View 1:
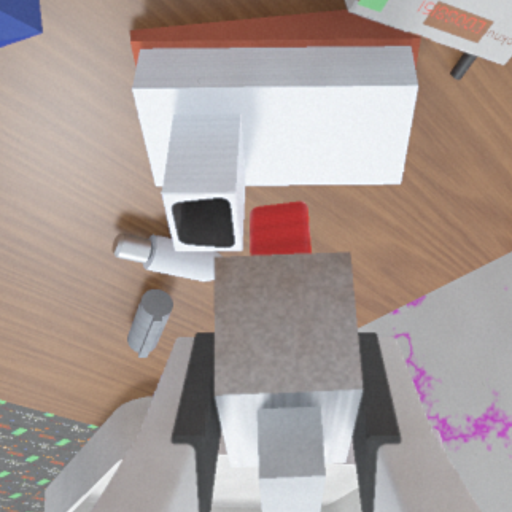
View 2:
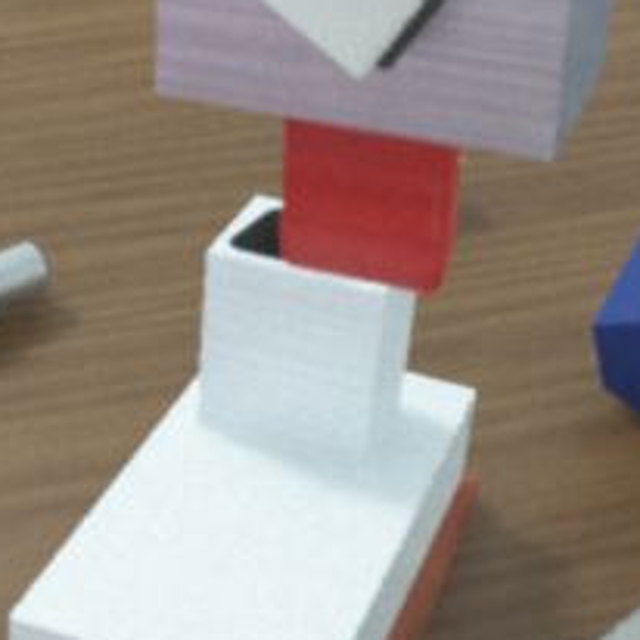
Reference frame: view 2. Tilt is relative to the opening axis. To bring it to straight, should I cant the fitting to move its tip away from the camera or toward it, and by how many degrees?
Tip toward the camera, 2°

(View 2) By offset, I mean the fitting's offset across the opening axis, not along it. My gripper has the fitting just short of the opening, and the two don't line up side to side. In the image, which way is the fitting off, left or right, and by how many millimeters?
Right, 7 mm

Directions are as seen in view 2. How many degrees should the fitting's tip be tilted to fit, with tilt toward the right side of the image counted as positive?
-3°

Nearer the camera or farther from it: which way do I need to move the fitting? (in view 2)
Farther from it.
